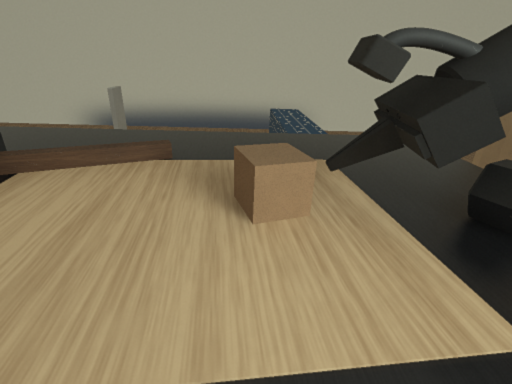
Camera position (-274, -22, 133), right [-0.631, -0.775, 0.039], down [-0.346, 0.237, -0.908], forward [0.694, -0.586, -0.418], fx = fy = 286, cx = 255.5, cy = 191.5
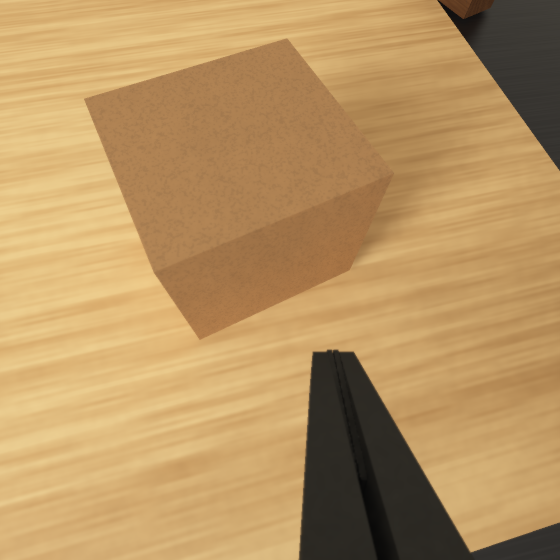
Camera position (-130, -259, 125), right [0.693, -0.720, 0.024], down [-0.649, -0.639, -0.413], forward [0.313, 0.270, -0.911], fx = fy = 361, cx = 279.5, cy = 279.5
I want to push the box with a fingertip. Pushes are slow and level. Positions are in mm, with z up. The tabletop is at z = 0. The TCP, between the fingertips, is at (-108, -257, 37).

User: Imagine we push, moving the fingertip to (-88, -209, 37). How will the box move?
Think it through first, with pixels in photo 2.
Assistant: The push goes from (330, 364) to (251, 199).
In photo 2, it goes mostly up.
The center of mass is at (240, 199). Projected to the push's height, it's at (237, 179).
The push's line passes through the center of mass.
Pushing up, through the center of mass, slides it with almost no turn.
Answer: It slides along with almost no turn.

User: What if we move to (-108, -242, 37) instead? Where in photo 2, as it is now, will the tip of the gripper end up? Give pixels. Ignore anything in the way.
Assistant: (285, 322)

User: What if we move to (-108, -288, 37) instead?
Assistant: (439, 465)

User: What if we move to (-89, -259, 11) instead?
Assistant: (360, 341)

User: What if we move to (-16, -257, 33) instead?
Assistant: (510, 164)
